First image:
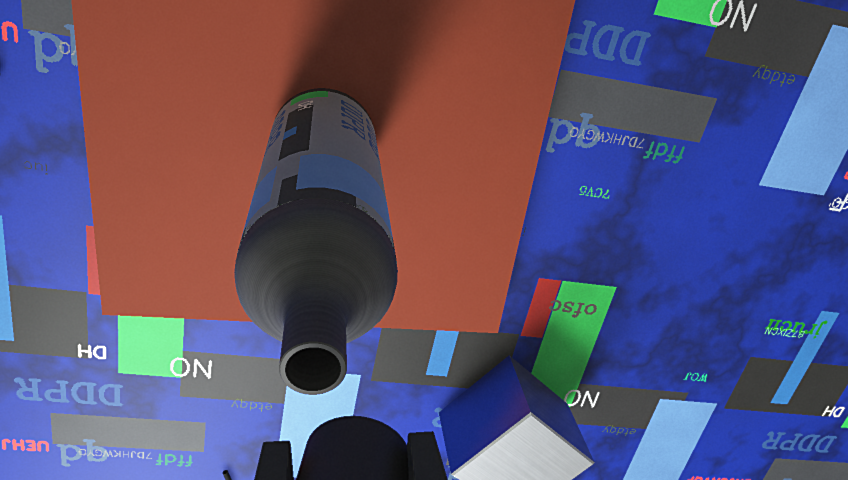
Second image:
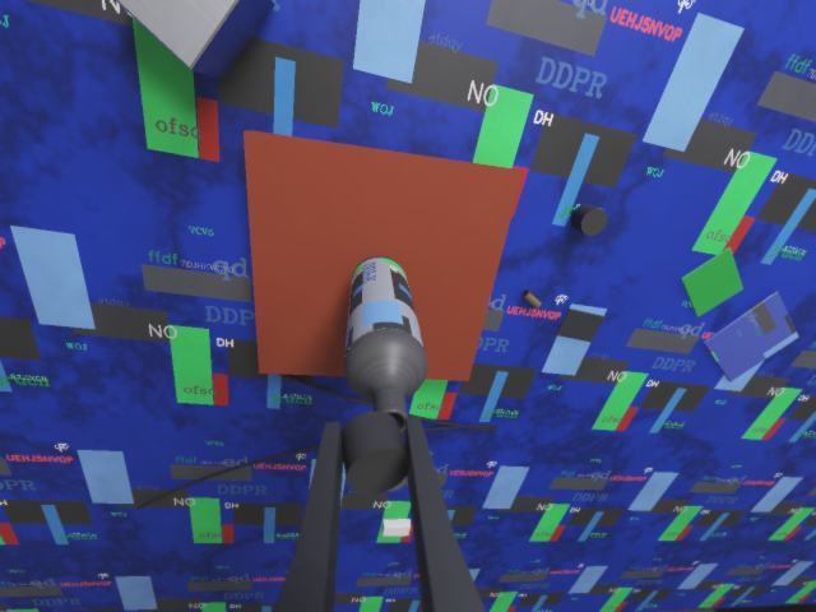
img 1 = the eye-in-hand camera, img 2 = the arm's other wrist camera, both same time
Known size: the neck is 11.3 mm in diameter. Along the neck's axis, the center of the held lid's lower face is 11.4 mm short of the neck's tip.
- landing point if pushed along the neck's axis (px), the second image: [369, 405]
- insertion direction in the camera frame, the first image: [-0.12, -0.46, 0.88]
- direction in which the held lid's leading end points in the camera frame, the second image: [-0.29, -0.46, 0.84]
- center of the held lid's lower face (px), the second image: [369, 432]
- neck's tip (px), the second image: [391, 423]
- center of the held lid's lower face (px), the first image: [358, 454]
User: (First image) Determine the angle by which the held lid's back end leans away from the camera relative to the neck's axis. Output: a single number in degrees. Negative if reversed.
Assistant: 0
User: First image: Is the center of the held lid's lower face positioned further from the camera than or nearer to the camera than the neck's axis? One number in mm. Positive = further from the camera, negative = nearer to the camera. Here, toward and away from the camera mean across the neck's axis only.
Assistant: 8.2
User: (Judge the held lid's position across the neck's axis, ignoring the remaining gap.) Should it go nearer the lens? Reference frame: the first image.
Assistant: Yes
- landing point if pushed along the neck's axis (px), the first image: [356, 405]
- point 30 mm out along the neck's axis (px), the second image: [398, 509]
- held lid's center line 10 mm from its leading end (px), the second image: [376, 460]
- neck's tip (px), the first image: [313, 369]
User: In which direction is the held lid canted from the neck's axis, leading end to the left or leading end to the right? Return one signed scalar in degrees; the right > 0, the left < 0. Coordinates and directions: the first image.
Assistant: 10
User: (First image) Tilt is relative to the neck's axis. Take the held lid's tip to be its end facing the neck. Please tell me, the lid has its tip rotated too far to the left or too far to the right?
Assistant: Too far to the right.
